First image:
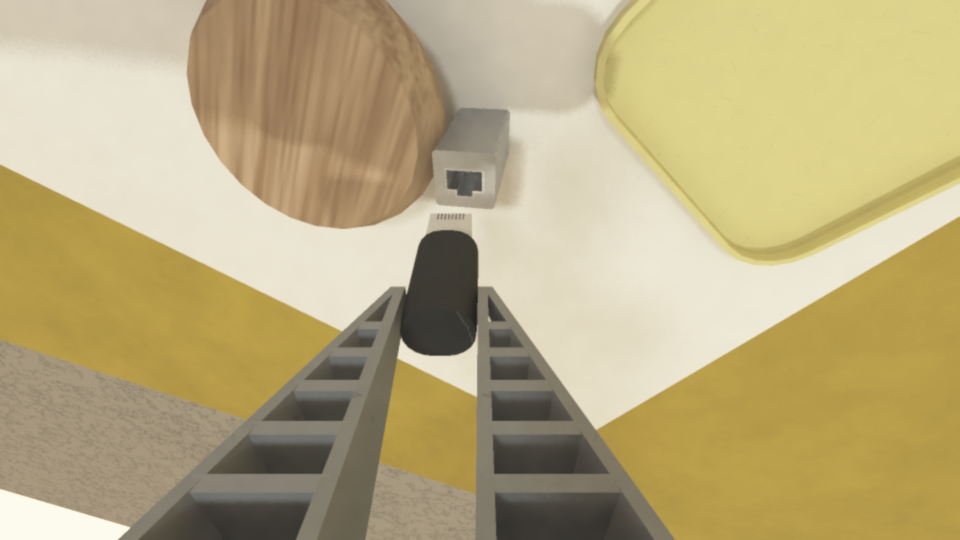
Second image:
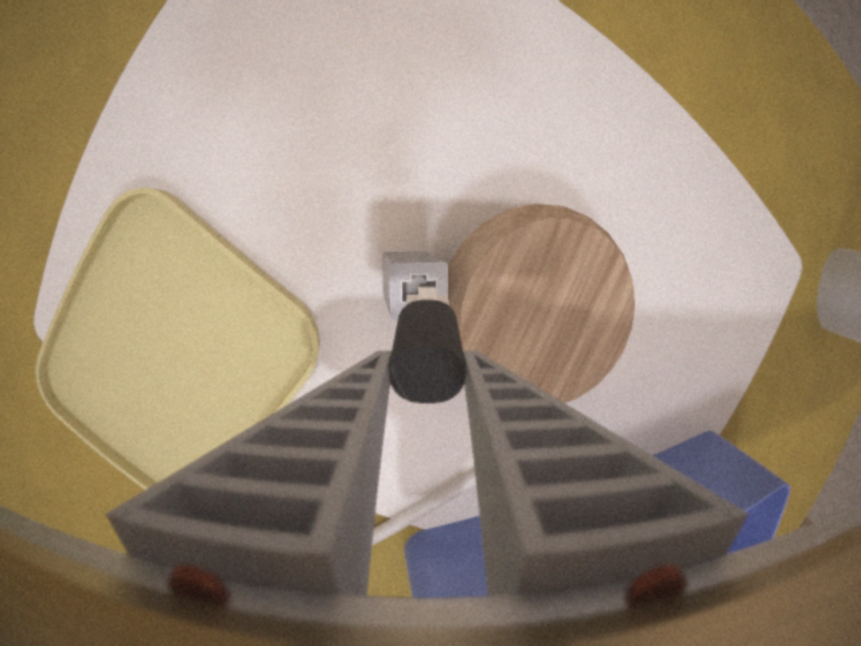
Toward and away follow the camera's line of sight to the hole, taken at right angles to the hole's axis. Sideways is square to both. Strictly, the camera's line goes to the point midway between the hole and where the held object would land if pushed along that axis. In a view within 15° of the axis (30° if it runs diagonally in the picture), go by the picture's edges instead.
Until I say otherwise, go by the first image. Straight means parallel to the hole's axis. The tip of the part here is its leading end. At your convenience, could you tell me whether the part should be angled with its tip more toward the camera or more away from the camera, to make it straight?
Toward
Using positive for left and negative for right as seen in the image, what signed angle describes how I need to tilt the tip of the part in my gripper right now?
-7°
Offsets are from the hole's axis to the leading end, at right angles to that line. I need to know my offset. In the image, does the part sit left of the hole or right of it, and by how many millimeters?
Right of it, 1.4 mm
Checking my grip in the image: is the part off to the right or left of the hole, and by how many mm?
Right, 1.4 mm
